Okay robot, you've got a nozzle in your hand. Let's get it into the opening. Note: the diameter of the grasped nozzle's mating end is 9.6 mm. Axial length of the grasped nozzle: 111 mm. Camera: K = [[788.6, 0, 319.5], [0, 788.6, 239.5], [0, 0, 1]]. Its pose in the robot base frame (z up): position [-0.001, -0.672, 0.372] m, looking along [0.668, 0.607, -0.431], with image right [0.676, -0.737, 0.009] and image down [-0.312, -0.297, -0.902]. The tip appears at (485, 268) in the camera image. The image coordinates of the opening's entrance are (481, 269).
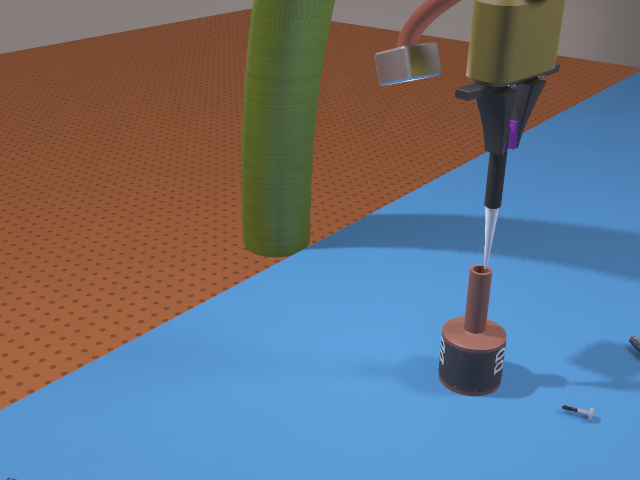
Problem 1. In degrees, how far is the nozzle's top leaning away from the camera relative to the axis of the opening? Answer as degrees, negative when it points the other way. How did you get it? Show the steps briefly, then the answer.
If it were straight, the nozzle would be seen about 63° from end-on
It's seen about 63° from end-on
Its top leans 63 - 63 = 0°
So: 0
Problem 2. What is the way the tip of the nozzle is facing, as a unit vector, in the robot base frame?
[0.00, 0.00, -1.00]
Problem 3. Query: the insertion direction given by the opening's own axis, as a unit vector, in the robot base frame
[0.00, 0.00, -1.00]
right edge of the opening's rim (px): (489, 270)
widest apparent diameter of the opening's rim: 17 px
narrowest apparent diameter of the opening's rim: 7 px
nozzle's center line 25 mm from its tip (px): (488, 238)
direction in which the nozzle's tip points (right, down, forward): [-0.01, 0.90, 0.43]
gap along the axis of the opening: 2.1 mm
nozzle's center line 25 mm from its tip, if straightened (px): (488, 238)
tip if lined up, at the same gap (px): (481, 267)
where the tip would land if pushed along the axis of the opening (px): (485, 271)
